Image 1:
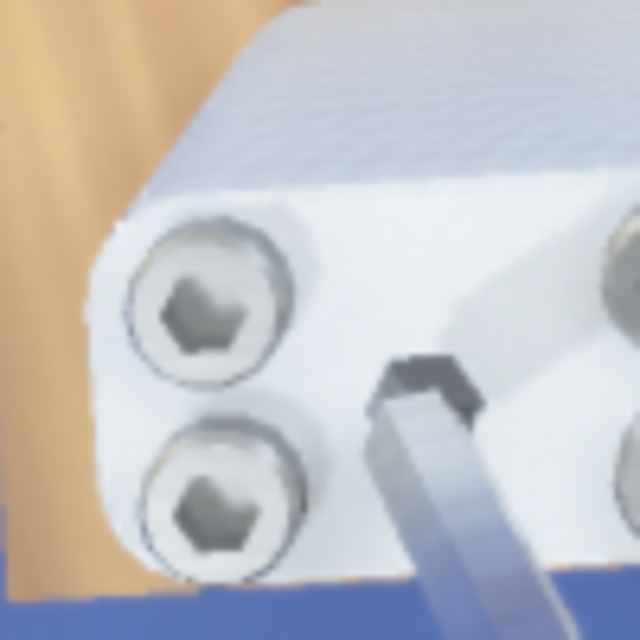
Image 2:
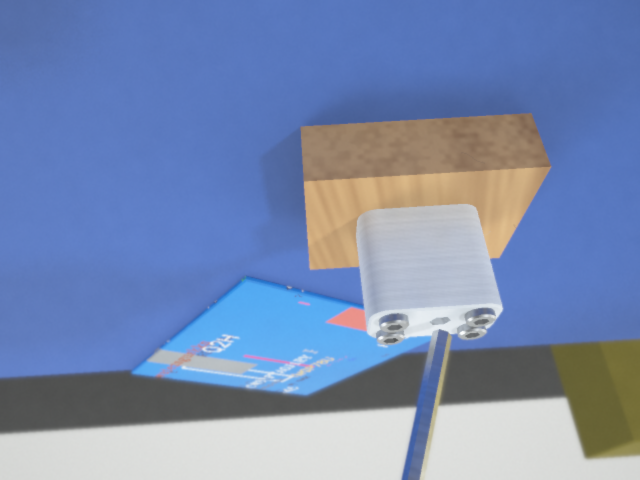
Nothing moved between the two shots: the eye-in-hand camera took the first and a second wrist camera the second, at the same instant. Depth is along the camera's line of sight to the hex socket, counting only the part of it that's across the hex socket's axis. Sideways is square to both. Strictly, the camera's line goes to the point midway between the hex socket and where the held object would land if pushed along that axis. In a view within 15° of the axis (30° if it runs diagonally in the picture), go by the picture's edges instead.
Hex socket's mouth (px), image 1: (425, 408)
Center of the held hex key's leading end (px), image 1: (412, 437)
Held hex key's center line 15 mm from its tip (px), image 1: (494, 600)
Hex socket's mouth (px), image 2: (440, 321)
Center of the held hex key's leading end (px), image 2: (442, 332)
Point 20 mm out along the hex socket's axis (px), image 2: (457, 408)
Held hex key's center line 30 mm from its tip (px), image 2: (415, 467)
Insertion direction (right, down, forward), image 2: [-0.06, -0.85, 0.52]
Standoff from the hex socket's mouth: 2.9 mm
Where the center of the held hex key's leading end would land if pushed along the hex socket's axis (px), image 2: (440, 321)
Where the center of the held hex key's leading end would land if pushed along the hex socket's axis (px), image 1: (425, 407)
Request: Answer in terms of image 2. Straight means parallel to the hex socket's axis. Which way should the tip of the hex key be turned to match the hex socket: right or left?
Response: Left
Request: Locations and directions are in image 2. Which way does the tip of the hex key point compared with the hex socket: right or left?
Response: Right
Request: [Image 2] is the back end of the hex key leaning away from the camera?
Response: no
